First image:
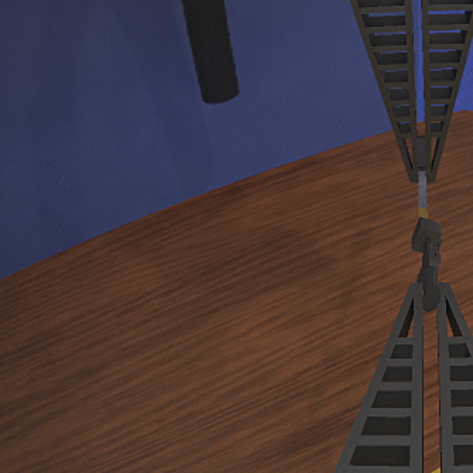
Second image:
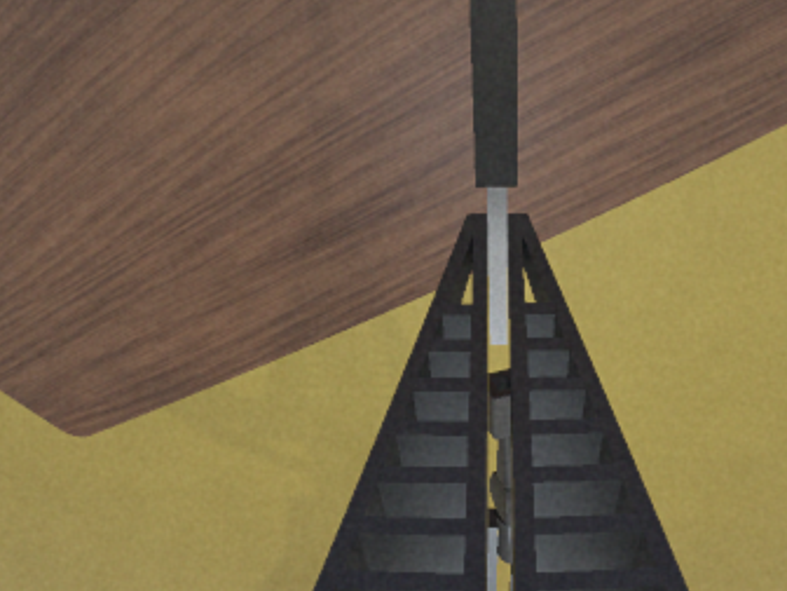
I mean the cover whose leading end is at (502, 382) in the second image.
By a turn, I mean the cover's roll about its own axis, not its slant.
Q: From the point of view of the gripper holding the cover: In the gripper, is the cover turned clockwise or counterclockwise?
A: clockwise

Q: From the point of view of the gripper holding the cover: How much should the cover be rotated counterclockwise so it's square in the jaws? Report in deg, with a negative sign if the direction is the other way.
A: 21

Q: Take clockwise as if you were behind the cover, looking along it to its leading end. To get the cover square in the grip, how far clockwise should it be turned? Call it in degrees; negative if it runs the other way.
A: -21

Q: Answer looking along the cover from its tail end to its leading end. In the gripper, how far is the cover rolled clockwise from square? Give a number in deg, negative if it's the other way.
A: 21
